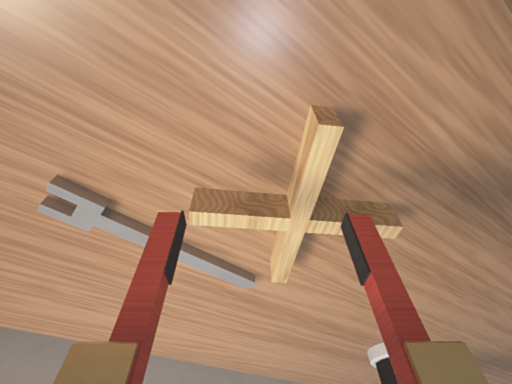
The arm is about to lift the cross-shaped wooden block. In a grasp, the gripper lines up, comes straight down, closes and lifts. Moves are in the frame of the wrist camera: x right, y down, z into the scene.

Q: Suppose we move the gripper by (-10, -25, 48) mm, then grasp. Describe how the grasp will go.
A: A finger hits the cross-shaped wooden block on the way in.
